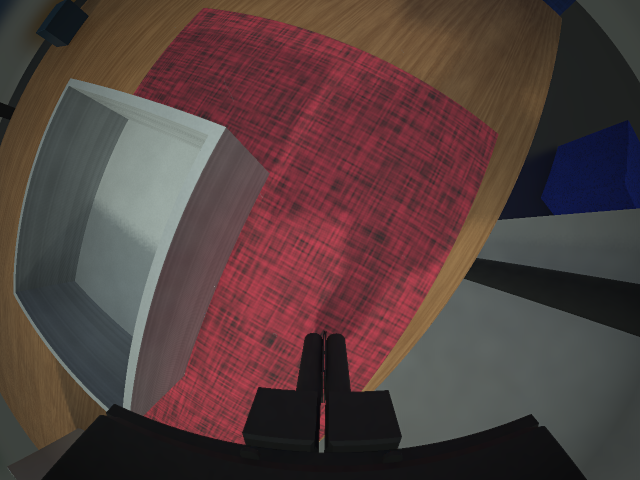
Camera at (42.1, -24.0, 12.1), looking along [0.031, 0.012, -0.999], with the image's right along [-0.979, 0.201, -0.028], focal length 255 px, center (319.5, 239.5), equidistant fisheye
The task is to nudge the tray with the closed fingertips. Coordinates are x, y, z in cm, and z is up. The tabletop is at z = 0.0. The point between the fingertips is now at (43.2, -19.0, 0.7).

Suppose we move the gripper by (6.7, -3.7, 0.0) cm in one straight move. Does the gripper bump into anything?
Yes.
